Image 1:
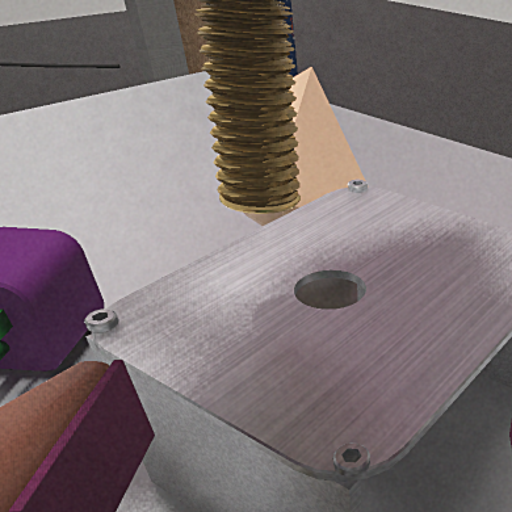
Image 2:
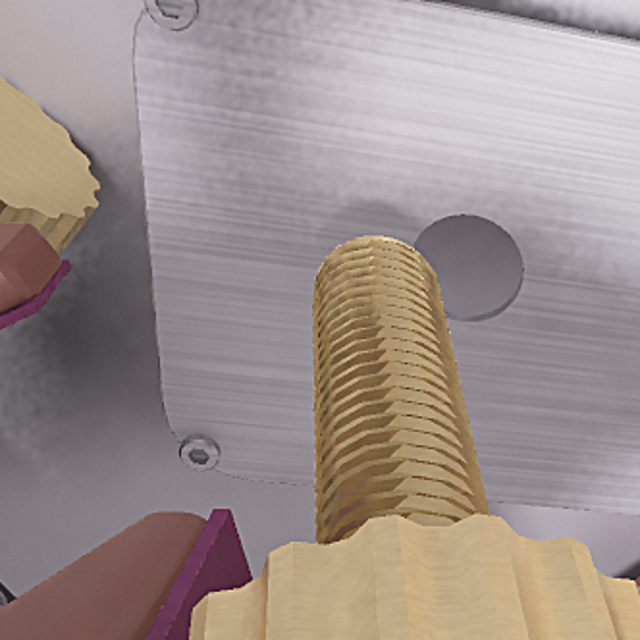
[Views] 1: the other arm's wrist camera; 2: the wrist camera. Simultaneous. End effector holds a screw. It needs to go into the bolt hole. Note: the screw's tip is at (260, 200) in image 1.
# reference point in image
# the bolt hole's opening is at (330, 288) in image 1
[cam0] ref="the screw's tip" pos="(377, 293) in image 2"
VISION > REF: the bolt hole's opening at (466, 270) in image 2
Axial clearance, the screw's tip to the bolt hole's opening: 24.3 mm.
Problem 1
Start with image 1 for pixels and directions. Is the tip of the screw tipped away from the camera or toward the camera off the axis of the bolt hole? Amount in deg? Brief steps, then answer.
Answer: Tip at (260, 200)
30 mm back along its center line: (245, 20)
If it were straight, that would be at (232, 22)
The difference has a component of 3.1 px away from the camera
At about 1.24 px/mm, that's 3.1 / 1.24 = 2.5 mm
Its rear end leans asin(2.5 / 30) = 5° that way, so its tip points toward the camera
Answer: Toward, 5°
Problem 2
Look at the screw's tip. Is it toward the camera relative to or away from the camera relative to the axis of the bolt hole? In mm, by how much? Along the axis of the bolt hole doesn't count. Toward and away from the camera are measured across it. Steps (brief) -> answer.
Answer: Image 1: tip at (260, 200), bolt hole at (330, 288)
Image 2: tip at (377, 293), bolt hole at (466, 270)
Let g be the gap along the axis, d the offset away from image 1's camera, and s the offset to the right in image 1
s ≈ -12.7 mm
In image 1 it looks 17.8 mm out along the axis: 0.84 g + 0.53 d + 0.03 s = 17.8
In image 2 it looks 3.2 mm out along the axis: 0.4 g - 0.57 d + 0.72 s = 3.2
Solving: g = 24.5 mm, d = -4.5 mm
Answer: Toward, 4.5 mm
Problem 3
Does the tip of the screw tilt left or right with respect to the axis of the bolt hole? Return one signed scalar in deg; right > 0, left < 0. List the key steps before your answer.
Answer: Tip at (260, 200)
30 mm back along its center line: (245, 20)
If it were straight, that would be at (232, 22)
The difference has a component of 12.0 px right
At about 6.31 px/mm, that's 12.0 / 6.31 = 1.9 mm
Its rear end leans asin(1.9 / 30) = 4° that way, so its tip points left
Answer: -4
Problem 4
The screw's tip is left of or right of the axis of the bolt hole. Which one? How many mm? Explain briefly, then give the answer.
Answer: Tip at (260, 200), bolt hole at (330, 288)
Gap along the axis ≈ 24.3 mm
Pushed straight in, it lands at (276, 303)
Its miss has a component of 55.4 px left
Scale that way ≈ 4.36 px/mm
Offset = 55.4 / 4.36 = 12.7 mm
Answer: Left, 12.7 mm
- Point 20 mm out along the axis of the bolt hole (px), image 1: (324, 208)
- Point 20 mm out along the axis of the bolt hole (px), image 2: (467, 331)
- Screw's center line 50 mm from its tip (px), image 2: (404, 528)
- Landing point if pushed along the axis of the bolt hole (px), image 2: (387, 219)
